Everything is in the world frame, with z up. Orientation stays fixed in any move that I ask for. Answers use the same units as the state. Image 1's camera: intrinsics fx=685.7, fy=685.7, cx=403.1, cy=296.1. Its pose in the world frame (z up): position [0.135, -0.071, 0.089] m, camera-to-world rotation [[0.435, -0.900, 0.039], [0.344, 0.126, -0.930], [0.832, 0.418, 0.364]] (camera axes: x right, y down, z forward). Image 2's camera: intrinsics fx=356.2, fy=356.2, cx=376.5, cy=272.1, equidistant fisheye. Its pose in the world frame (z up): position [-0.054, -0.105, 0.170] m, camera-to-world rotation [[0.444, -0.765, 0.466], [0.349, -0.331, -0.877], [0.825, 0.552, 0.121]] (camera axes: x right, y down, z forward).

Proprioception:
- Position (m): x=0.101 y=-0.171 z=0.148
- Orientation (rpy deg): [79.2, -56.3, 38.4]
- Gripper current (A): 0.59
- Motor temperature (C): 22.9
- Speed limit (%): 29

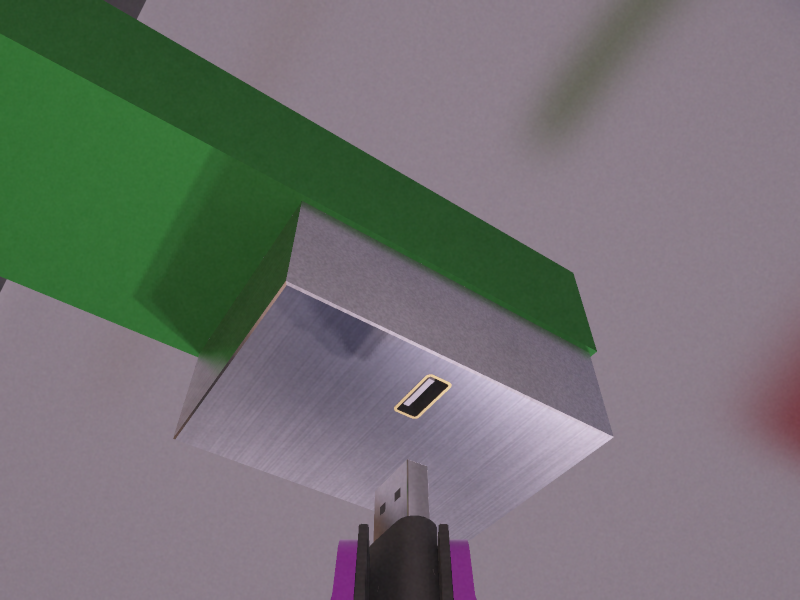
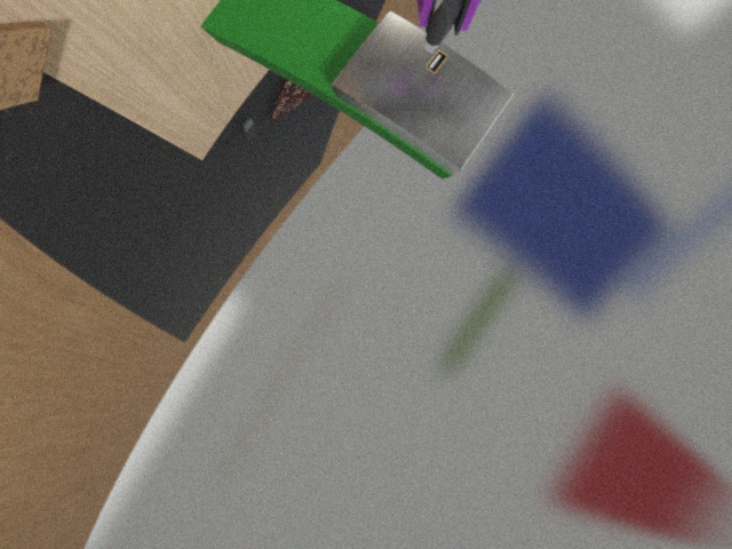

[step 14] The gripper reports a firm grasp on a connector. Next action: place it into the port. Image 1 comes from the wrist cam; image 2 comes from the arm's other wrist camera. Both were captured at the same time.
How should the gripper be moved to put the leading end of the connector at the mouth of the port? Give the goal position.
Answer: x=0.115 y=-0.187 z=0.153
